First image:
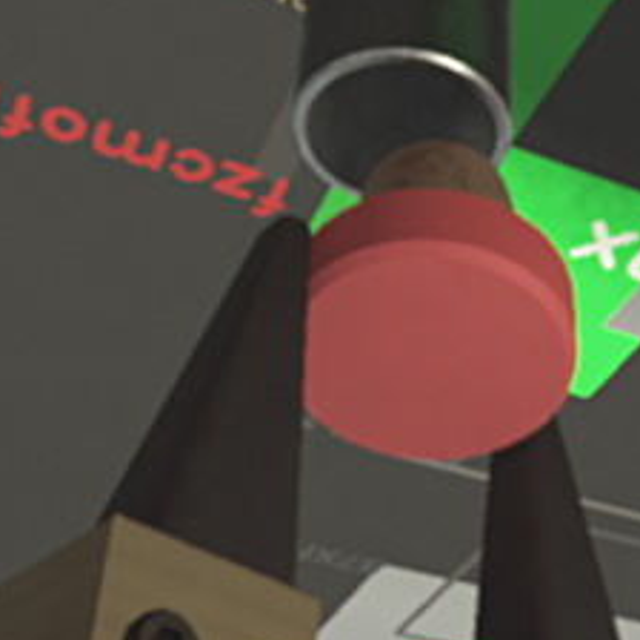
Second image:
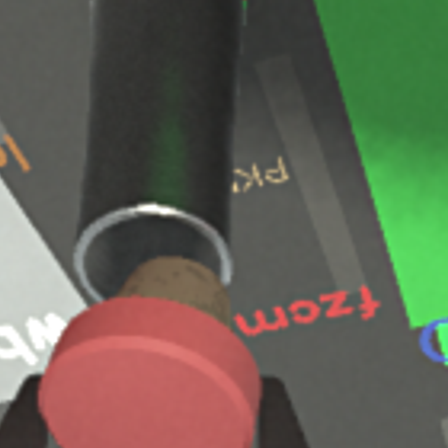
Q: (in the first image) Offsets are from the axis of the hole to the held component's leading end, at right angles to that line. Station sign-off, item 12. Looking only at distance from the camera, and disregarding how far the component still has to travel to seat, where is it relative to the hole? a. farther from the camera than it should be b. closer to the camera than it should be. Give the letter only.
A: a
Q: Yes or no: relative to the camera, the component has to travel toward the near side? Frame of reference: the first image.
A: Yes
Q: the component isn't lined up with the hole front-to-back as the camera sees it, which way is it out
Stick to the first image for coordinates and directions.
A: back, away from the camera
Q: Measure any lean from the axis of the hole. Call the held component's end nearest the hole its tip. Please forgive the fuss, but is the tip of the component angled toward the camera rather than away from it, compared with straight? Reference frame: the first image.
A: No
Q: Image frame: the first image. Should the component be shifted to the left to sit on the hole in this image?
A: Yes
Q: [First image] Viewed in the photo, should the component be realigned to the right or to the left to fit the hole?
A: Left
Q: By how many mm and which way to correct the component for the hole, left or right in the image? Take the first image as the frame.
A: 4.0 mm left
